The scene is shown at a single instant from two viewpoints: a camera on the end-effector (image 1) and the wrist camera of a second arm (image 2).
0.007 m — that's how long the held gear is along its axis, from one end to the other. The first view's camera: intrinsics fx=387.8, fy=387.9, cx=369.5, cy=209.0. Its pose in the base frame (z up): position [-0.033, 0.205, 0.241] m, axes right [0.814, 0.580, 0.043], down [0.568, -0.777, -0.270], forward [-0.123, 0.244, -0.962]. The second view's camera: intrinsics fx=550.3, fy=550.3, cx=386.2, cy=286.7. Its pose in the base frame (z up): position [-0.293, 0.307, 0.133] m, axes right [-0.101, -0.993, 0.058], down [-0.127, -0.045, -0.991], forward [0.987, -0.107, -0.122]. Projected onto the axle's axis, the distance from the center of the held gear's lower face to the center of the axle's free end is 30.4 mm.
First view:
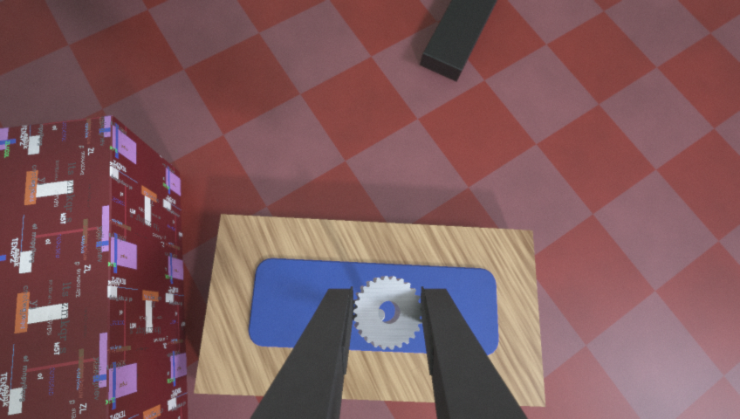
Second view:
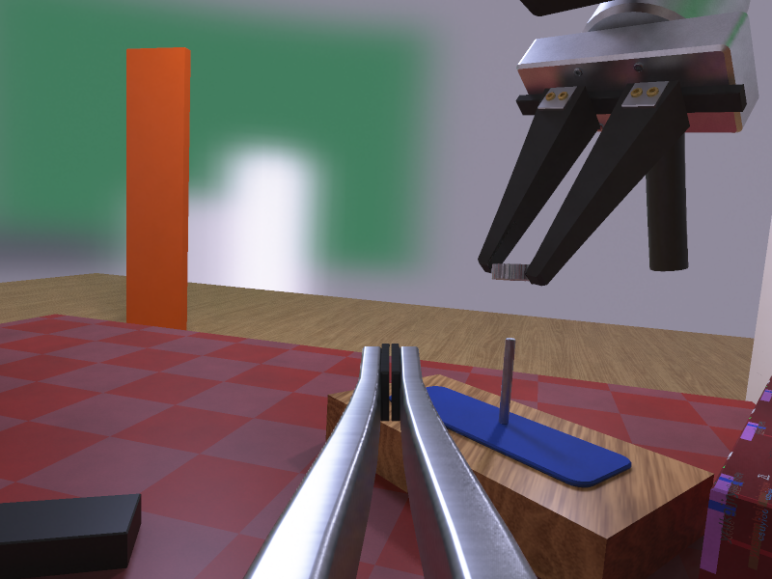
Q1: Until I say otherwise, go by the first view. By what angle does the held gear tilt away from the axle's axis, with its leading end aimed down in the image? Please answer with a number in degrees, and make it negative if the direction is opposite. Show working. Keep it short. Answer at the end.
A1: Leading end at (384, 310)
10 mm back along its center line: (390, 312)
If it were straight, that would be at (387, 310)
The difference has a component of 2.9 px down in the image
At about 3.33 px/mm, that's 2.9 / 3.33 = 0.9 mm
Its rear end leans asin(0.9 / 10) = 5° that way, so its leading end points up in the image
So: -5
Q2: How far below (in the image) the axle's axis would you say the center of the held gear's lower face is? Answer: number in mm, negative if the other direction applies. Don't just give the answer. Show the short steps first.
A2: Leading end at (384, 310), axle at (378, 315)
Gap along the axis ≈ 30.4 mm
Pushed straight on, it lands at (378, 312)
Its miss has a component of 3.2 px up in the image
Scale that way ≈ 2.52 px/mm
Offset = 3.2 / 2.52 = 1.3 mm
So: -1.3
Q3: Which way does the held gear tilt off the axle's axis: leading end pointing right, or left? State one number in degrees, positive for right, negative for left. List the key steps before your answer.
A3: Leading end at (384, 310)
10 mm back along its center line: (390, 312)
If it were straight, that would be at (387, 310)
The difference has a component of 3.5 px right
At about 3.21 px/mm, that's 3.5 / 3.21 = 1.1 mm
Its rear end leans asin(1.1 / 10) = 6° that way, so its leading end points left
So: -6
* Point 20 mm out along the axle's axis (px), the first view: (382, 314)
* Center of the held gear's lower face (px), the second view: (514, 279)
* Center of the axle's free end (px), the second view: (510, 338)
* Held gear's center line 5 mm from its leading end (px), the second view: (514, 269)
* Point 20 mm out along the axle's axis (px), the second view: (514, 300)
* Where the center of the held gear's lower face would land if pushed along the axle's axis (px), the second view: (509, 338)
